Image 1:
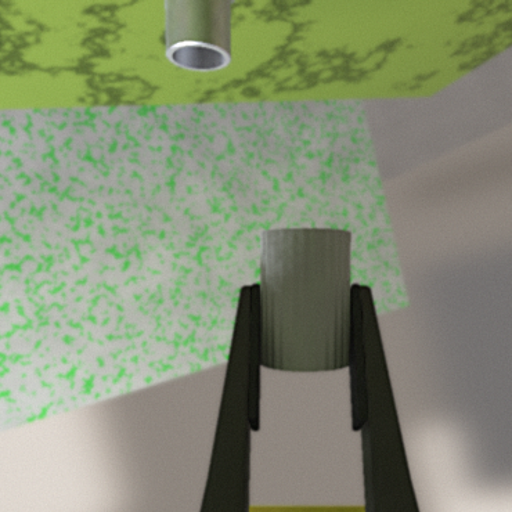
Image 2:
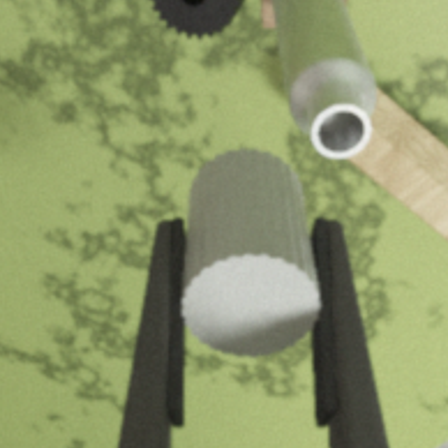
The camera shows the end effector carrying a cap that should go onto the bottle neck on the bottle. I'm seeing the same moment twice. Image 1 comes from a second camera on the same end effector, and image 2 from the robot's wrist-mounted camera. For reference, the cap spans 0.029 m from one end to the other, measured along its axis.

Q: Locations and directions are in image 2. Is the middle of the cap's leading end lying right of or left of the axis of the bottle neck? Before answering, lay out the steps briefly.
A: Leading end at (245, 198), bottle neck at (341, 132)
Gap along the axis ≈ 34.4 mm
Pushed straight on, it lands at (241, 110)
Its miss has a component of 95.4 px left
Scale that way ≈ 4.68 px/mm
Offset = 95.4 / 4.68 = 20.4 mm
So: Left
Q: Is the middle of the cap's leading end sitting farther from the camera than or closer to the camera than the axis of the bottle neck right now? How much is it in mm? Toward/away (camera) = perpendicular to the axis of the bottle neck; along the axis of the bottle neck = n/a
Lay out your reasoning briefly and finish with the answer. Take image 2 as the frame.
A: Image 2: leading end at (245, 198), bottle neck at (341, 132)
Image 1: leading end at (305, 232), bottle neck at (199, 58)
Let g be the gap along the axis, d the offset away from image 2's camera, and s the offset to the right in image 2
s ≈ -20.4 mm
In image 2 it looks 6.1 mm out along the axis: 0.49 g + 0.86 d + 0.11 s = 6.1
In image 1 it looks 32.4 mm out along the axis: 0.93 g - 0.35 d + 0.14 s = 32.4
Solving: g = 34.2 mm, d = -9.8 mm
So: Closer, 9.8 mm
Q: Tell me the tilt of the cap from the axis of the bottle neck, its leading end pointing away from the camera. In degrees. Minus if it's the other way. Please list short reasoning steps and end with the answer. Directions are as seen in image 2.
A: Leading end at (245, 198)
20 mm back along its center line: (248, 269)
If it were straight, that would be at (248, 269)
The difference has a component of 0.0 px closer to the camera
At about 5.06 px/mm, that's 0.0 / 5.06 = 0.0 mm
Its tail end leans asin(0.0 / 20) = 0° that way
So: 0
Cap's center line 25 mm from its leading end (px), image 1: (304, 344)
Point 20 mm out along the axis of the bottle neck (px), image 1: (200, 159)
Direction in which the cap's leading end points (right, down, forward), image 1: [0.00, -0.99, -0.10]
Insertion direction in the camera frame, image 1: [0.00, -0.99, -0.10]
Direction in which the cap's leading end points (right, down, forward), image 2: [0.00, -0.64, 0.76]
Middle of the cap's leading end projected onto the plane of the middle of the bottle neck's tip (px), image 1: (306, 69)
